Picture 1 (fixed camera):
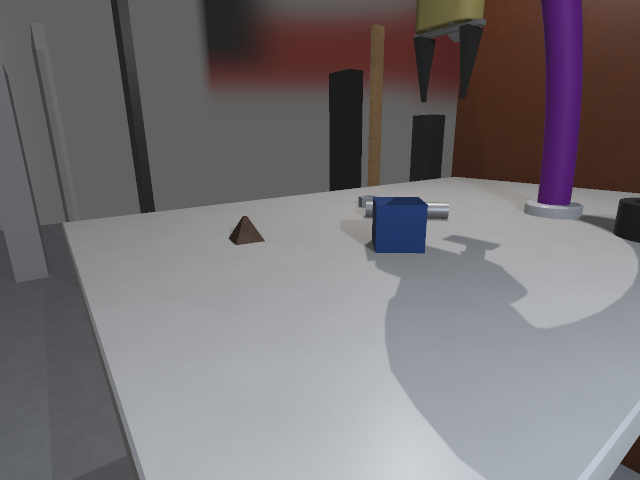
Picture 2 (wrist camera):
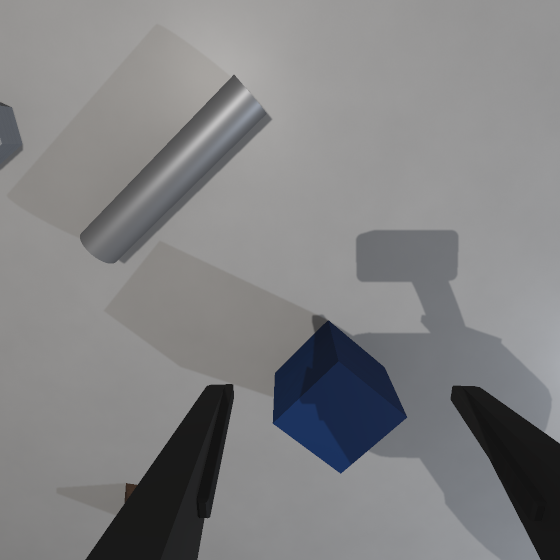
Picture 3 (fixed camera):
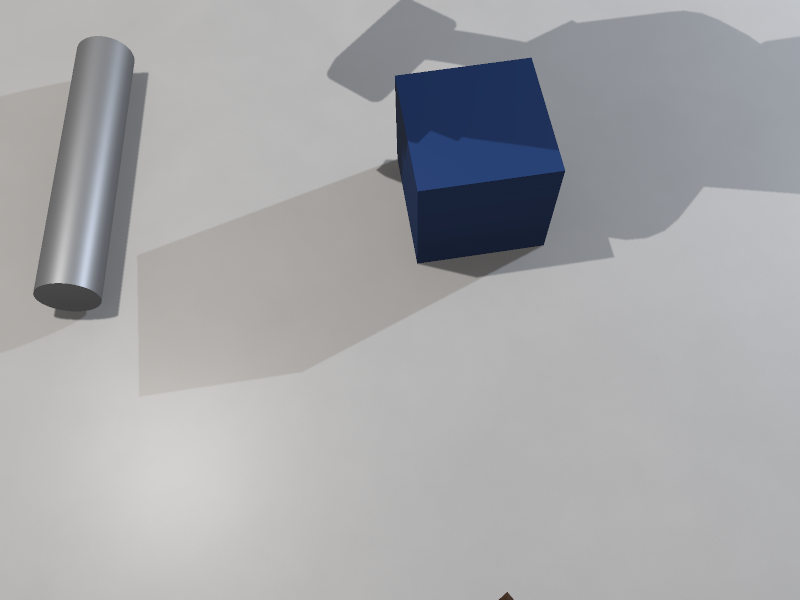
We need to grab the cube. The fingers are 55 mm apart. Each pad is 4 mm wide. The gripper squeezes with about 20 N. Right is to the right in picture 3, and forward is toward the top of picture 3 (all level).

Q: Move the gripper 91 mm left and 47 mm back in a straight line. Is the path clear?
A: Yes.
